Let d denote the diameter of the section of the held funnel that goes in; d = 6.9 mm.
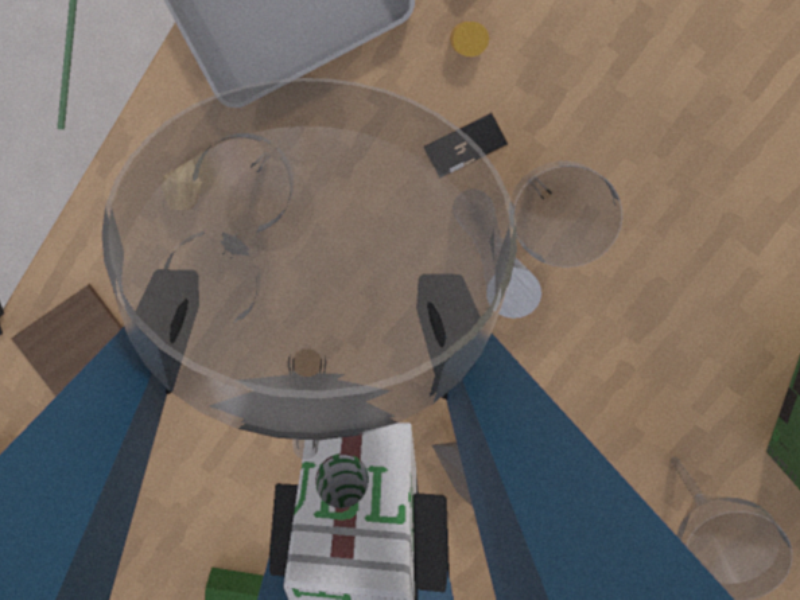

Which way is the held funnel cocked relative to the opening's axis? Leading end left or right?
Left

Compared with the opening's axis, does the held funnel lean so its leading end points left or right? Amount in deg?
Left, 7°

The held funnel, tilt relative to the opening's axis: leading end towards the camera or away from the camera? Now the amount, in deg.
Away, 9°

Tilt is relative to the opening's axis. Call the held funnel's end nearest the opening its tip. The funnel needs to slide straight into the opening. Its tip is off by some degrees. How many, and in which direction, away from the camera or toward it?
9 degrees, away from the camera.

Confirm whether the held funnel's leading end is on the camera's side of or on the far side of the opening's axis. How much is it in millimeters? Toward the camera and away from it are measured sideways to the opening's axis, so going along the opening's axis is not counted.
Far side, 1.8 mm

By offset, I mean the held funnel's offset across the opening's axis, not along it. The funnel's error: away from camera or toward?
Away from the camera.
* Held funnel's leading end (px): [305, 445]
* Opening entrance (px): [341, 479]
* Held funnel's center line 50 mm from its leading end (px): [307, 313]
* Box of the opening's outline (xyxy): [315, 453, 368, 508]
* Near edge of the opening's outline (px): [349, 507]
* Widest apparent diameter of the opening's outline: 56 px
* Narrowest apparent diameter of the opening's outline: 53 px
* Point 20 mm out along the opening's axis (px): [330, 430]
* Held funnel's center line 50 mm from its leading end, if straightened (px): [261, 286]
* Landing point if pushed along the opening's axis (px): [315, 479]
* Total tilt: 11°
